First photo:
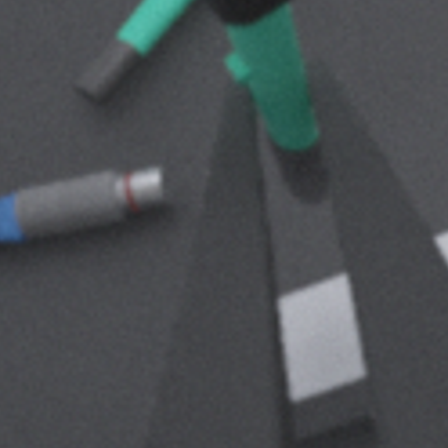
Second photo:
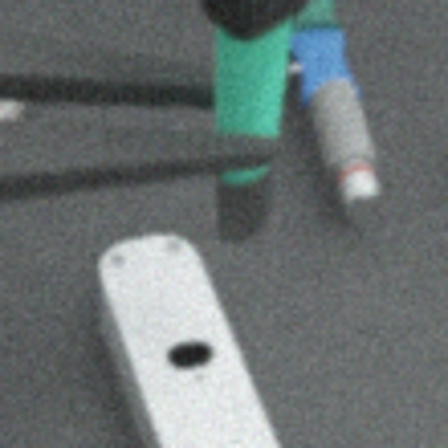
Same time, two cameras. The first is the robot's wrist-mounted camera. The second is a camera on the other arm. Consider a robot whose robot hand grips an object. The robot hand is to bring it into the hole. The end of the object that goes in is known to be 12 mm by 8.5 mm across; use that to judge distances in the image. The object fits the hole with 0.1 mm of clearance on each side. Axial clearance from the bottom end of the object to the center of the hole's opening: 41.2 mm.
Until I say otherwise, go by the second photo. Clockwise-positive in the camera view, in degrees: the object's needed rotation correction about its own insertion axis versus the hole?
19°

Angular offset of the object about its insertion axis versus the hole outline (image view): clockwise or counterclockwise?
counterclockwise

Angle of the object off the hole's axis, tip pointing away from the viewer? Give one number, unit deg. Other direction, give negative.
9

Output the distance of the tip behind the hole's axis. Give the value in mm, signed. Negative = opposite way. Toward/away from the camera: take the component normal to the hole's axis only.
4.6

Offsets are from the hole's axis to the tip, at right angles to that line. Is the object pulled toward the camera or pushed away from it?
pushed

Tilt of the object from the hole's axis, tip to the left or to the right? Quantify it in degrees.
3 deg right

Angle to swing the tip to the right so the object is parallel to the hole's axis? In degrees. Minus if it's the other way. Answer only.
-3

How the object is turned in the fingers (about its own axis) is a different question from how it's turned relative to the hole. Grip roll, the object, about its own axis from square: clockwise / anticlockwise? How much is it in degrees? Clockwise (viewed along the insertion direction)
24 deg anticlockwise
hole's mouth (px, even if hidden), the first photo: (377, 309)
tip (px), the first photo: (309, 180)
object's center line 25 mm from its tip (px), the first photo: (286, 110)
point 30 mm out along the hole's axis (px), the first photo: (341, 243)
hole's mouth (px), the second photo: (190, 355)
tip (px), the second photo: (241, 224)
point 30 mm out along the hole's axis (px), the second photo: (198, 272)
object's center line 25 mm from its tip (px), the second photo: (246, 146)
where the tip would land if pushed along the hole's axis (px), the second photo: (224, 343)
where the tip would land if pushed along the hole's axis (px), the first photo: (362, 277)
